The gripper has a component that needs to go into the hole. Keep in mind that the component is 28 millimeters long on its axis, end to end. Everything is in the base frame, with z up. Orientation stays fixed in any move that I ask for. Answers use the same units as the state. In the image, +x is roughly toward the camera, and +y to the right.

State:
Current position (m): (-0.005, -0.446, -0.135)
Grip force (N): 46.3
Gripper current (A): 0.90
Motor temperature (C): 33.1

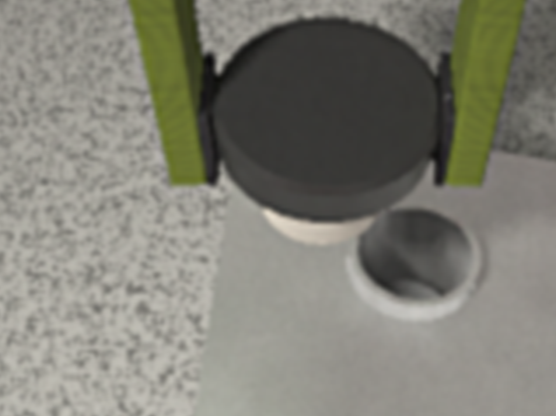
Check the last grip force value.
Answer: 46.3 N
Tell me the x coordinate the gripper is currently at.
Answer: -0.005
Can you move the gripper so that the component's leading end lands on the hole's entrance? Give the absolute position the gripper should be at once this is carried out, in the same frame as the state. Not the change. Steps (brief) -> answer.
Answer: Now at (-0.005, -0.446, -0.135)
Move by (-0.008, 0.016, -0.027)
x: -0.005 - 0.008 = -0.013
y: -0.446 + 0.016 = -0.430
z: -0.135 - 0.027 = -0.162
So: (-0.013, -0.430, -0.162)
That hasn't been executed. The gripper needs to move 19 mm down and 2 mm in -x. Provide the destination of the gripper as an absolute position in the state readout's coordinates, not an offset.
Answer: (-0.007, -0.446, -0.154)
